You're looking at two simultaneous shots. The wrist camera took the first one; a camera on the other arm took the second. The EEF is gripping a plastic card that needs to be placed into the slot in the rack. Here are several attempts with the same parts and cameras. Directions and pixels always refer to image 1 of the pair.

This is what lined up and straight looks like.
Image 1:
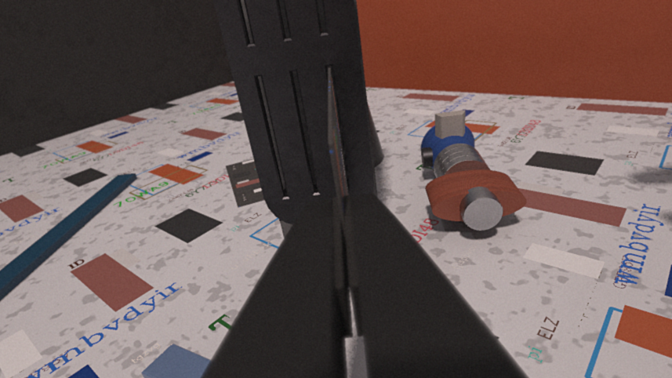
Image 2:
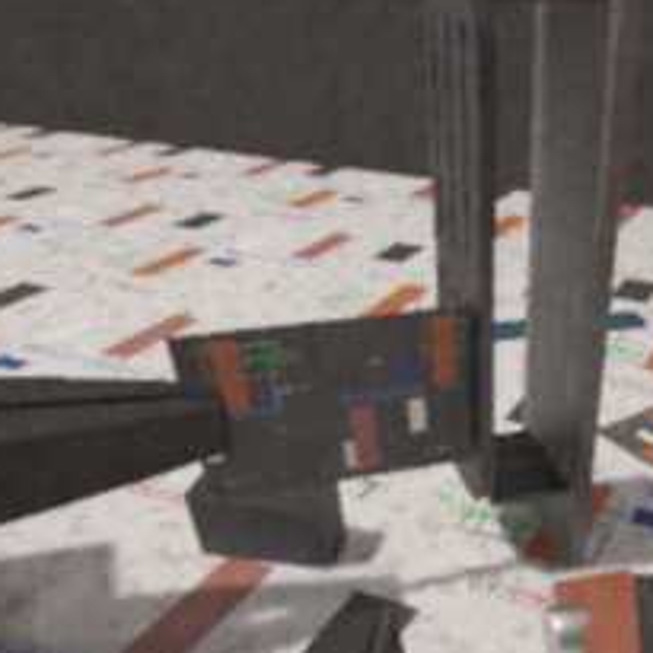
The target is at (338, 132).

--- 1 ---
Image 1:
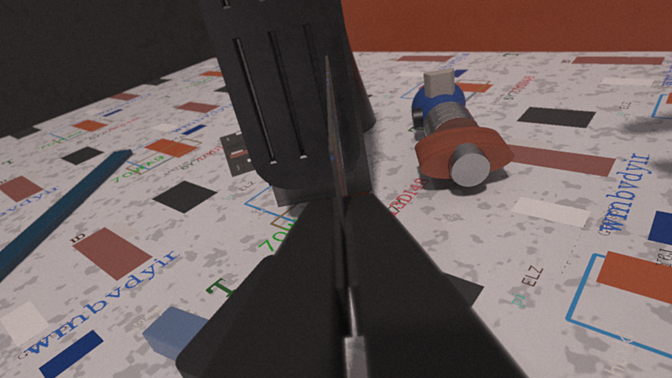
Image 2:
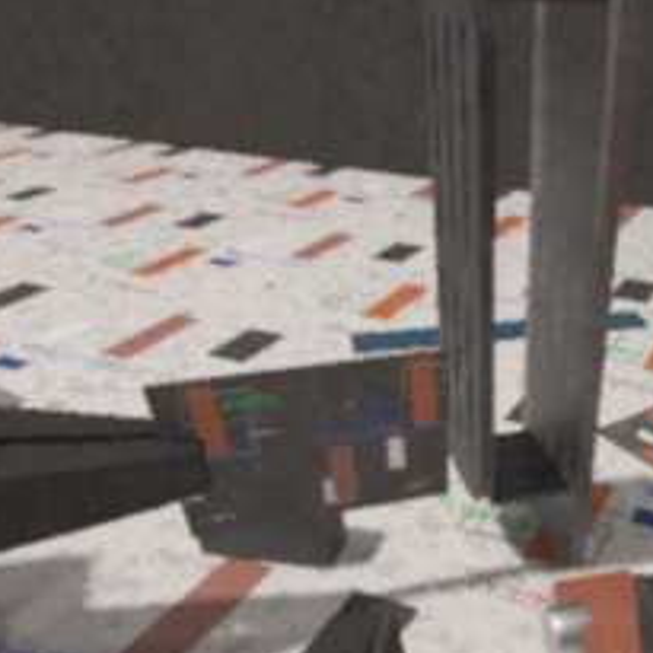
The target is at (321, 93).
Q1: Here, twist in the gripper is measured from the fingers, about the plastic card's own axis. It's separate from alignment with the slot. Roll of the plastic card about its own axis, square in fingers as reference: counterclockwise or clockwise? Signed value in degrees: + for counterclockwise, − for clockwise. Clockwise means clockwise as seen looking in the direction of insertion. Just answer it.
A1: 0.0
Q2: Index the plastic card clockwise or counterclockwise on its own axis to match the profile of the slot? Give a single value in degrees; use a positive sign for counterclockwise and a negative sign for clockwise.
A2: 2.7
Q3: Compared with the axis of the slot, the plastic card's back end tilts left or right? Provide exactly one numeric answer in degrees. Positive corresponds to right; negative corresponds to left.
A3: 0.0
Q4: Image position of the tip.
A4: (336, 121)
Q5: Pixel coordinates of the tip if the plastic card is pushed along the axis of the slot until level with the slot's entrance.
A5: (335, 113)
